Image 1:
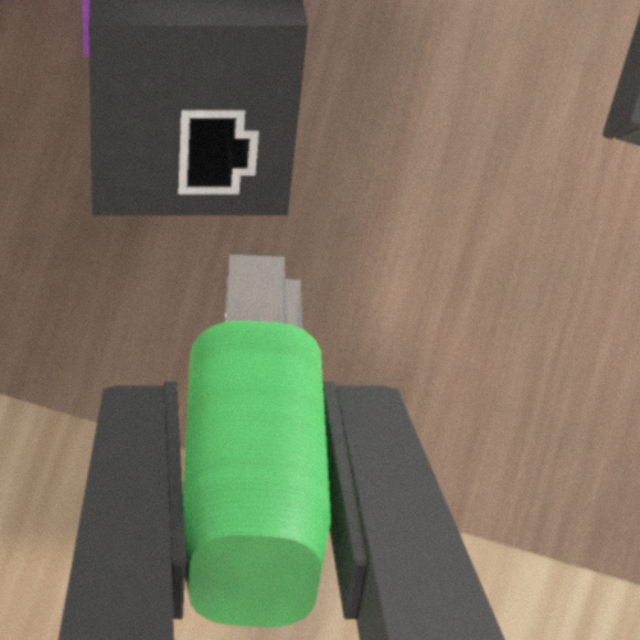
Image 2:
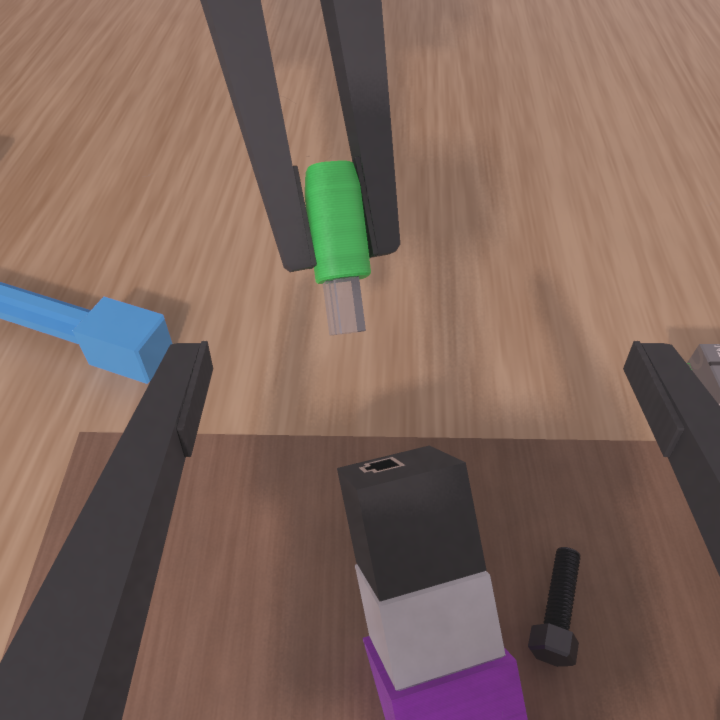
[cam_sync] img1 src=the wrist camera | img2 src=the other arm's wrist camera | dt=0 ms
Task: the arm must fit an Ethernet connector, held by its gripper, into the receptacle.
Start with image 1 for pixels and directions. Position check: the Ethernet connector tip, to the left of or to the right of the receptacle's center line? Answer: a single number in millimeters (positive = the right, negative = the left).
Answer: 3.7
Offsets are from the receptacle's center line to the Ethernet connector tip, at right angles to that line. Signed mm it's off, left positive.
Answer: -3.7 mm
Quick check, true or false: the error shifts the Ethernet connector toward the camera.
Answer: True
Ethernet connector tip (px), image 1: (253, 292)
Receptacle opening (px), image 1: (210, 153)
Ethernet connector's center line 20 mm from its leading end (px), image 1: (253, 403)
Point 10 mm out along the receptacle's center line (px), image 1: (214, 191)
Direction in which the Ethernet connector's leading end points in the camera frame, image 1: [0.07, -0.69, 0.72]
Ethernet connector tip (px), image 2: (350, 333)
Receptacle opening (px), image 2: (383, 464)
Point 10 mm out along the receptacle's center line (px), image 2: (377, 431)
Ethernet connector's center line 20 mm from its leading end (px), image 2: (340, 261)
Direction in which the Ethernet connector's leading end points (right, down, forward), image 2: [0.13, 0.99, 0.04]
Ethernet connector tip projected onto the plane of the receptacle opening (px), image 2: (377, 470)
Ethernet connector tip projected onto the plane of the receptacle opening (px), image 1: (233, 124)
